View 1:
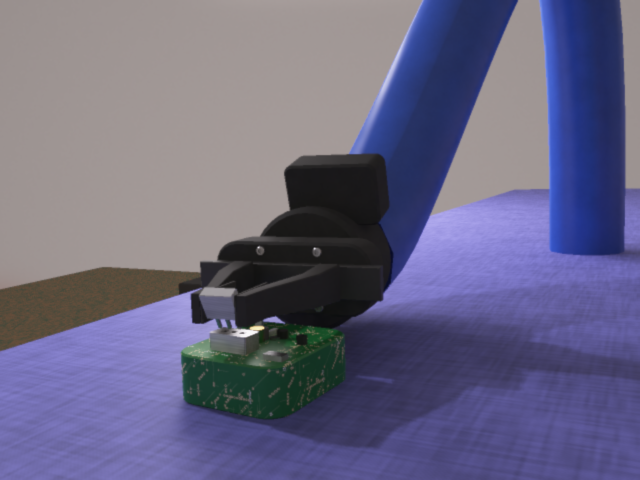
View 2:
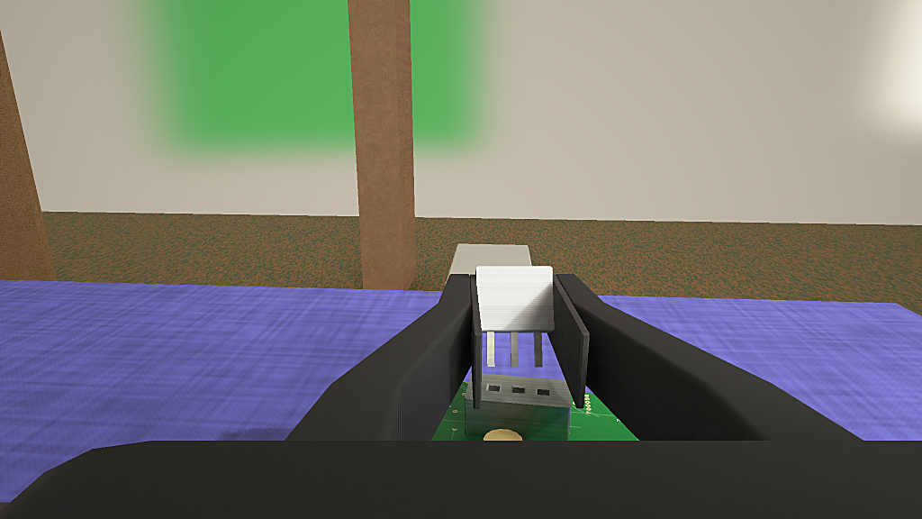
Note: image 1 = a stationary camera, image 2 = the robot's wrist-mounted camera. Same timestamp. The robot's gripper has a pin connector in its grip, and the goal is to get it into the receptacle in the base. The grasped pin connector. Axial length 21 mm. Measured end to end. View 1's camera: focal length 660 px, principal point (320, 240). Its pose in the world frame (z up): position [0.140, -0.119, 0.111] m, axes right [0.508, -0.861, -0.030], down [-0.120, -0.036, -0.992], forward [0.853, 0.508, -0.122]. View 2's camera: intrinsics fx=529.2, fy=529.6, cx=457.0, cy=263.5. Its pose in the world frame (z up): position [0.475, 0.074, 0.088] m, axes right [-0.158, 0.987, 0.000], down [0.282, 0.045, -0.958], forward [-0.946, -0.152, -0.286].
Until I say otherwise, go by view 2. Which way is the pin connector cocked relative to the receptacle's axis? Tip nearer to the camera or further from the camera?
Nearer
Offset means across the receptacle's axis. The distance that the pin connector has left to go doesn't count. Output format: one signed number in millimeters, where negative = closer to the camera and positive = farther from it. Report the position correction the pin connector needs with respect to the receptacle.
-4
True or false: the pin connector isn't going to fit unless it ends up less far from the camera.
True
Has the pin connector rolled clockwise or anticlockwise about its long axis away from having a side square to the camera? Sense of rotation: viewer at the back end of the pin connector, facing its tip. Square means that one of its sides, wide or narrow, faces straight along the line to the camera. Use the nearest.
Anticlockwise
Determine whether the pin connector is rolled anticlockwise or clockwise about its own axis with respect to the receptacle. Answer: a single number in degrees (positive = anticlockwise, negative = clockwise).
9
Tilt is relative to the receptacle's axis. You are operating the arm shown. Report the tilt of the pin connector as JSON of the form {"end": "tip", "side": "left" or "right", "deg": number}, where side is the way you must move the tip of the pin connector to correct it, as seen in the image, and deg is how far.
{"end": "tip", "side": "left", "deg": 3}
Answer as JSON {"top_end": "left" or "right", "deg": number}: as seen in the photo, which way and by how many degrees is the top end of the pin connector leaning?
{"top_end": "left", "deg": 3}
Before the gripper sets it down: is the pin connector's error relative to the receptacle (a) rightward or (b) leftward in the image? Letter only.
b
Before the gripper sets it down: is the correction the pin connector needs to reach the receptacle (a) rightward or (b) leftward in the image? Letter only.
a
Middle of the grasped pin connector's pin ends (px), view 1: (230, 327)
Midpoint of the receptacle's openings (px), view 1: (233, 331)
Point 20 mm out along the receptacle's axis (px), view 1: (231, 289)
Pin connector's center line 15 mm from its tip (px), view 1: (221, 302)
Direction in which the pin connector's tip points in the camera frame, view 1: [0.20, 0.82, 0.53]
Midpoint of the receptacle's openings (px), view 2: (518, 389)
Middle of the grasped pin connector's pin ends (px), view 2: (514, 366)
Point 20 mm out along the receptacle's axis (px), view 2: (521, 298)
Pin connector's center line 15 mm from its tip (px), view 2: (513, 296)
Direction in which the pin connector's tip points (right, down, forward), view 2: [0.00, 0.98, -0.19]
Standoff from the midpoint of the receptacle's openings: 3 mm
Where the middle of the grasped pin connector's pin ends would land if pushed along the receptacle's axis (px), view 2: (514, 379)
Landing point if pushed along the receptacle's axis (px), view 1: (230, 334)
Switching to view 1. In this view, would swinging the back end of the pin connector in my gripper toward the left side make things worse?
Yes
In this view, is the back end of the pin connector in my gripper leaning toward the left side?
Yes
